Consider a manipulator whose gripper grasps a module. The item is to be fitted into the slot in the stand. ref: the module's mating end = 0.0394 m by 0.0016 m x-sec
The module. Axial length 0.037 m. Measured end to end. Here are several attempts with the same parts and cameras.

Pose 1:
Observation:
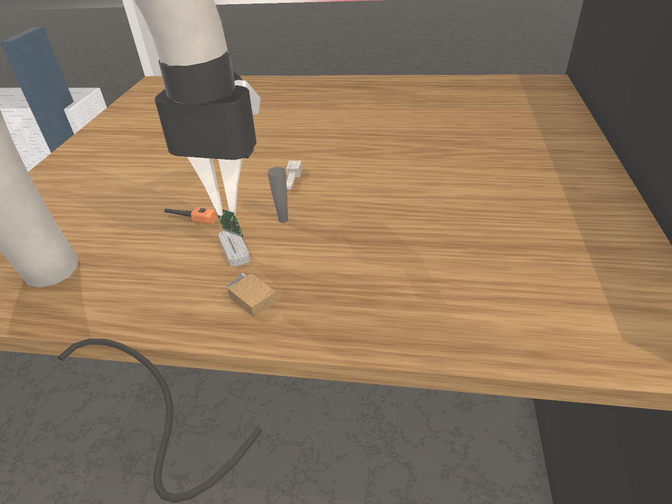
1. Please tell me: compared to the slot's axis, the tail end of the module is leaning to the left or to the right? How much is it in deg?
9° left
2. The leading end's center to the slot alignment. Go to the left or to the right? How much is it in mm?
5.8 mm left
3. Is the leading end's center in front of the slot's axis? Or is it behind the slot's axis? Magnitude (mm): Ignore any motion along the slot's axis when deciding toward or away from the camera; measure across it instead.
0.1 mm behind
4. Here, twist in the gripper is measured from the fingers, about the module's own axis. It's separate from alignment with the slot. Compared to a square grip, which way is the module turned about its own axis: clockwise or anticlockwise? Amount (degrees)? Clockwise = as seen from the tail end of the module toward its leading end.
28° clockwise
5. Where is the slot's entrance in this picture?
[231, 244]

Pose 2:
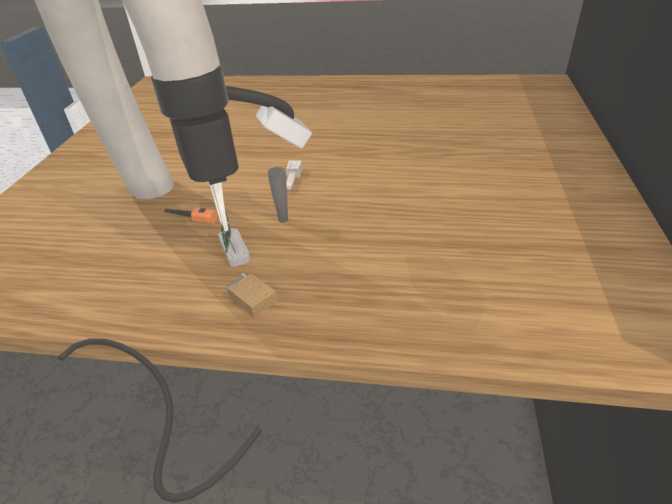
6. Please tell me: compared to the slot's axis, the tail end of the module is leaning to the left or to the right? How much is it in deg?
0°
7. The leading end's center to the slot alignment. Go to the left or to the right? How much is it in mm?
3.0 mm right
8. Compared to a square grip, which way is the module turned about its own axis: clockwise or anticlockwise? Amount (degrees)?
23° clockwise
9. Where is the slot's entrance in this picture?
[231, 244]

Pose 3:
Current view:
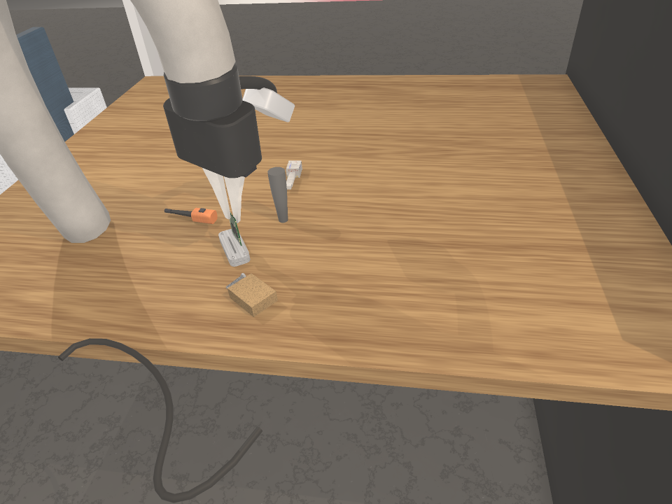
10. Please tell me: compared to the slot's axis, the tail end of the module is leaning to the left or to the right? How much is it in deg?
1° left
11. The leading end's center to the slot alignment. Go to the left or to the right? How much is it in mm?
8.3 mm left
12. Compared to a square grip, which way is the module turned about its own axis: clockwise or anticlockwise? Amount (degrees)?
32° clockwise
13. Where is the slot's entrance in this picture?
[231, 244]

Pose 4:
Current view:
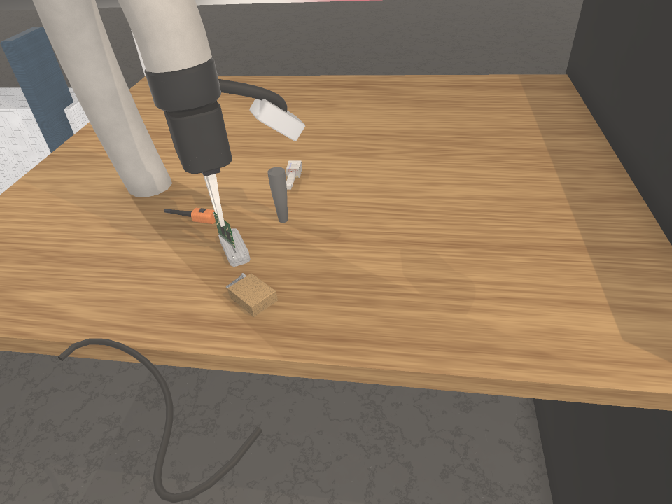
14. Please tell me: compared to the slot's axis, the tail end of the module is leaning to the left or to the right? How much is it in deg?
0°
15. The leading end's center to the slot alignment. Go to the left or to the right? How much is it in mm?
4.9 mm right
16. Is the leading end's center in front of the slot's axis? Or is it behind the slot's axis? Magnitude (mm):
0.5 mm in front
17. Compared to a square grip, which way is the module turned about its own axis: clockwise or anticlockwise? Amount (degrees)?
16° anticlockwise
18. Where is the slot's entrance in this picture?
[231, 244]

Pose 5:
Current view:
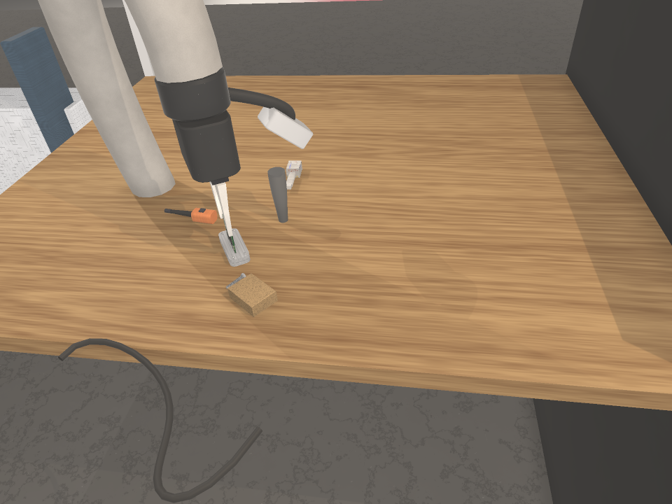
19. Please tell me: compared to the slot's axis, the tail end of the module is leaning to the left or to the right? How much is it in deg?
0°
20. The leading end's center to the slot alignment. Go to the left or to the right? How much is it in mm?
0.0 mm
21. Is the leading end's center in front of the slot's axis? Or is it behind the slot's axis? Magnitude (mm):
0.0 mm
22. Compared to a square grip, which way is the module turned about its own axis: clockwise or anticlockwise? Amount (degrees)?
0°
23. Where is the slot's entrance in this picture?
[231, 244]

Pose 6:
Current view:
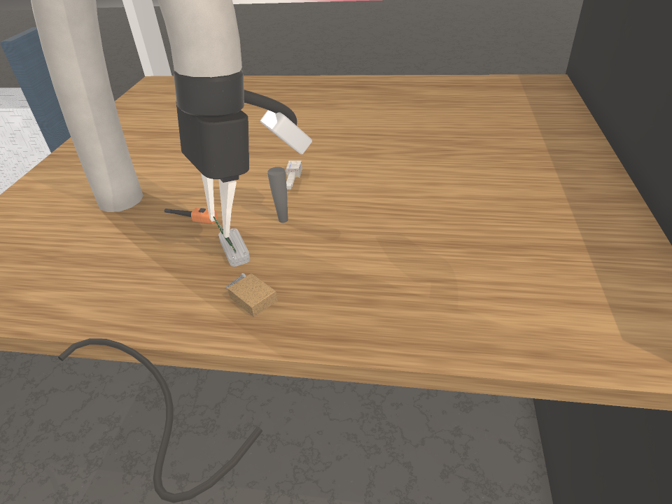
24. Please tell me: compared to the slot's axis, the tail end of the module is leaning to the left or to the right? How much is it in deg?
18° left
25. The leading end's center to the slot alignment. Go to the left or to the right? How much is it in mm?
0.0 mm
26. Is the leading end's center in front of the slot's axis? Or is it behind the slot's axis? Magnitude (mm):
0.2 mm behind
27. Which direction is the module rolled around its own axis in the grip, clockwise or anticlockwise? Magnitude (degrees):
7° clockwise
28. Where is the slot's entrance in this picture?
[231, 244]

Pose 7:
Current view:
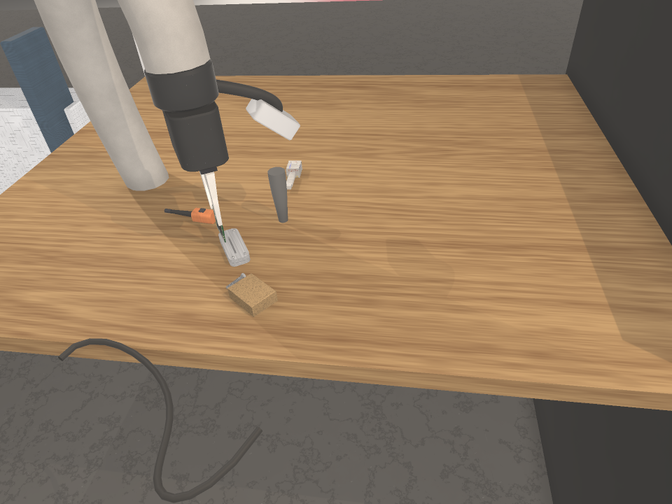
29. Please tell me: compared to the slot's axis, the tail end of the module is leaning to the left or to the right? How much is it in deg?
1° right
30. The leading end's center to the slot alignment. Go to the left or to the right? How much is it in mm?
10.1 mm right
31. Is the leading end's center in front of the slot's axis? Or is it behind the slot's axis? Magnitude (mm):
24.8 mm behind
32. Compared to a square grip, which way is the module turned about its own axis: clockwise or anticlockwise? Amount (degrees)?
2° anticlockwise
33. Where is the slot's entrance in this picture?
[231, 244]

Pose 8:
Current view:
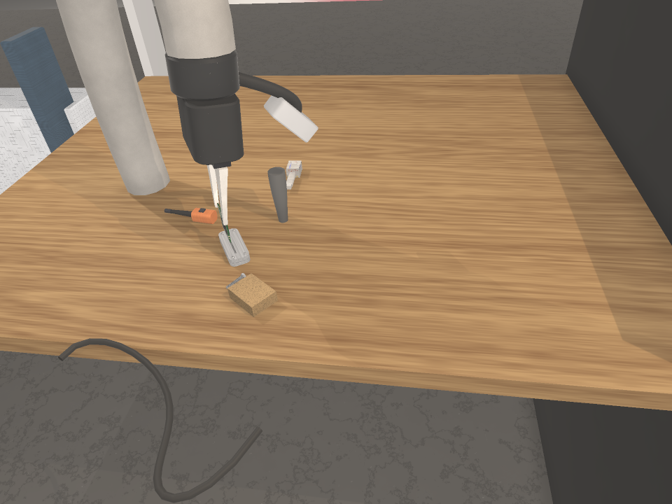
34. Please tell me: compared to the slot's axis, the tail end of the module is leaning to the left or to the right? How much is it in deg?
0°
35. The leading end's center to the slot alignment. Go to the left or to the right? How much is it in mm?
3.0 mm right
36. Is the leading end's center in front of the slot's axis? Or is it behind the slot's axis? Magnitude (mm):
1.9 mm in front
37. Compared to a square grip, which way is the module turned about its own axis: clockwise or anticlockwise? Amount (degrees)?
0°
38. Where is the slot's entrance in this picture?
[231, 244]
